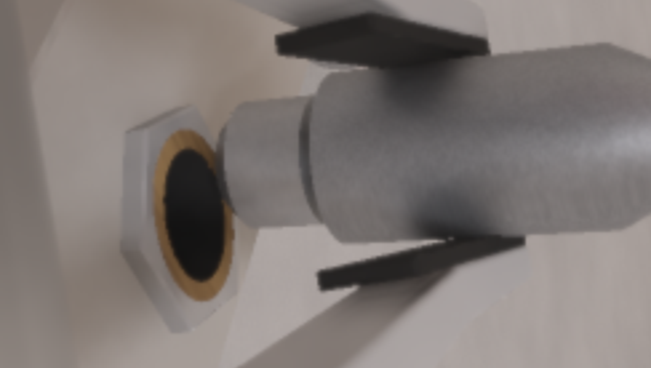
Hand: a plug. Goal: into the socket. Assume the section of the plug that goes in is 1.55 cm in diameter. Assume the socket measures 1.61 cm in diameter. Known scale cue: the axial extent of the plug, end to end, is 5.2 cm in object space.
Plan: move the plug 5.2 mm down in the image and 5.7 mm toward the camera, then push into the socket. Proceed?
Not yet. Tilt the plug's rear end 3° up in the image, pivoting on its tip. Then make that move, and guide it straight in.

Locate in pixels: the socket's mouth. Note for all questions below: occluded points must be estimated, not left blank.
(195, 215)

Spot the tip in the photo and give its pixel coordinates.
(234, 166)

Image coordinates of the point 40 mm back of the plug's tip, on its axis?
(565, 140)

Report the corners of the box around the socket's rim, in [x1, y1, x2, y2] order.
[163, 148, 225, 282]

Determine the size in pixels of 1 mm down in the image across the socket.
8.4

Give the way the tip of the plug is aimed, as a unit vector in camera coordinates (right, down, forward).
[-0.89, 0.07, 0.44]

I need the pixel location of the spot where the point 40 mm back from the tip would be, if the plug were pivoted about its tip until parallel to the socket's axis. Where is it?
(563, 120)

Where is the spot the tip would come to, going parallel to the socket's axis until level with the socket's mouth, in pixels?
(210, 170)

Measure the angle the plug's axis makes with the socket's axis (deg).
3°
